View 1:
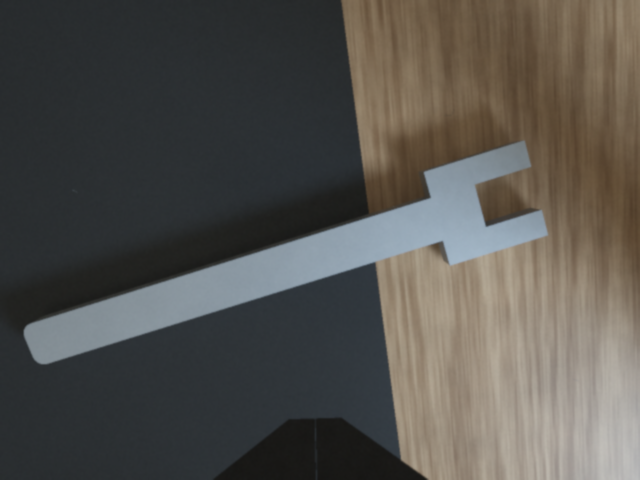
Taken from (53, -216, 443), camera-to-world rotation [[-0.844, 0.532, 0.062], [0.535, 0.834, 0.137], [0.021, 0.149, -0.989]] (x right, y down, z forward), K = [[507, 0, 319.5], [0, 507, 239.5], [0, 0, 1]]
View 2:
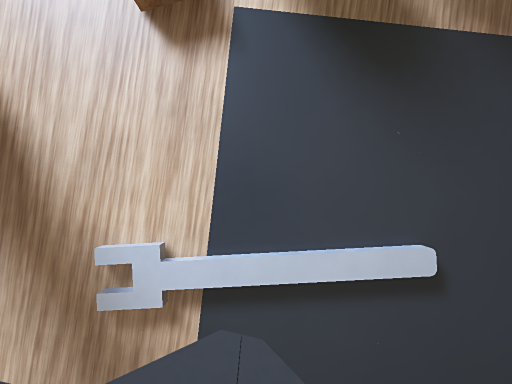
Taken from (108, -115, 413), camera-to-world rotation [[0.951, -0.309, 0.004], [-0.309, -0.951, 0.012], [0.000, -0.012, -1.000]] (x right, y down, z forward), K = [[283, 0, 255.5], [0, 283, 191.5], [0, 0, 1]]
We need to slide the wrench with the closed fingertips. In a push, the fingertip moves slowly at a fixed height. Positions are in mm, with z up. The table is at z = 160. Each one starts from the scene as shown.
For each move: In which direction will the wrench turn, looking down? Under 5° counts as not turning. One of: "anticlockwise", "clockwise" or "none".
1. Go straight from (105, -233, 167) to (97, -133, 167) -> anticlockwise
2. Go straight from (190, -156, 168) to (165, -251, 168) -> clockwise
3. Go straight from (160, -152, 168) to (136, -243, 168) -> clockwise
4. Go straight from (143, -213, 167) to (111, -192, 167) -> none
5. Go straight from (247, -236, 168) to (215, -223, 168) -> none
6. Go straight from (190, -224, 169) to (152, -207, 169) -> none
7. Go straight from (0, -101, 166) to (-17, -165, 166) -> anticlockwise
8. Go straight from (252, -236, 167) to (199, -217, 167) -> none
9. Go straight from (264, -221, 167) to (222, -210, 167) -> none
